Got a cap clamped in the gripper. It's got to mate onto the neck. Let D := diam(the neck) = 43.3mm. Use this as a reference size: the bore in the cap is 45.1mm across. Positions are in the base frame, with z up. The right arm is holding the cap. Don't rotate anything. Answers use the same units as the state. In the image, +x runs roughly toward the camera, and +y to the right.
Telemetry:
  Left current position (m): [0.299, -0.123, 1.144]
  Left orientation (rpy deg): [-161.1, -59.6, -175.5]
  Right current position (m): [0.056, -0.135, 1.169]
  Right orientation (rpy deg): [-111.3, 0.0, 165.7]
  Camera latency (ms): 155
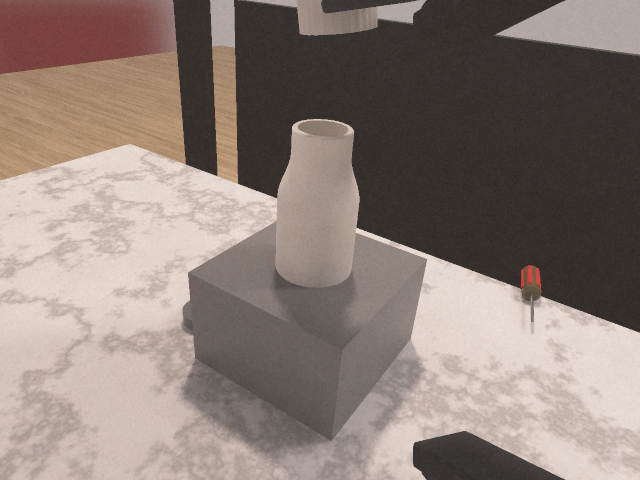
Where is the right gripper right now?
[0.056, -0.135, 1.169]
